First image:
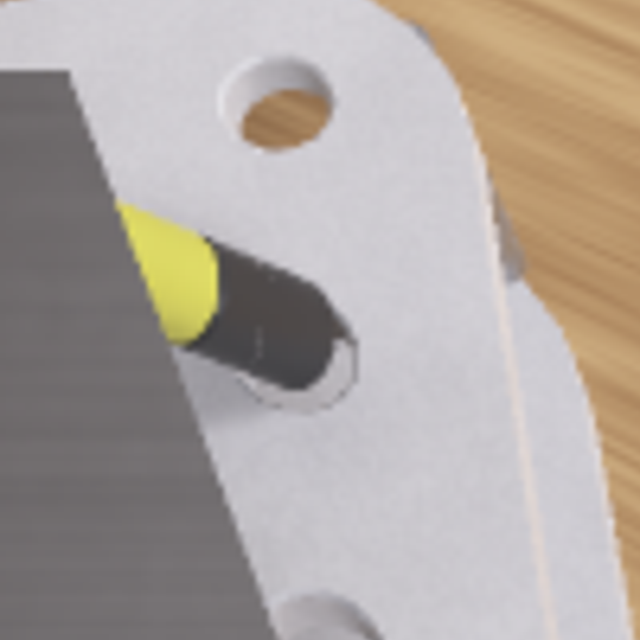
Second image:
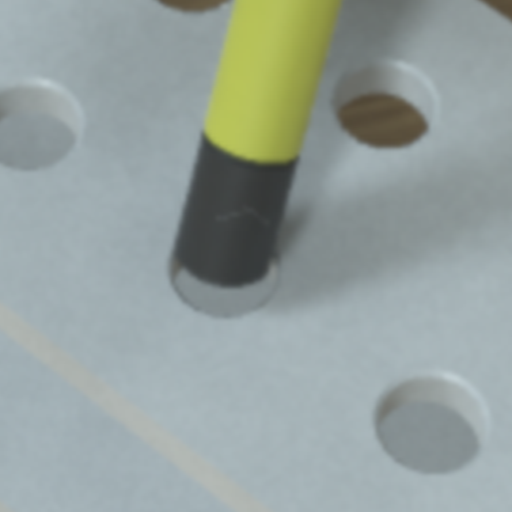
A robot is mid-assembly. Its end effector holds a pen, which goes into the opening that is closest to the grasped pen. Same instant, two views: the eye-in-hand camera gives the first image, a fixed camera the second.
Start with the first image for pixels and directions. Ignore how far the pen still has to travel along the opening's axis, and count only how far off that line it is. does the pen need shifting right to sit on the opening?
no

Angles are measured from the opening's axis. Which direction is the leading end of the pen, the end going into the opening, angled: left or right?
right
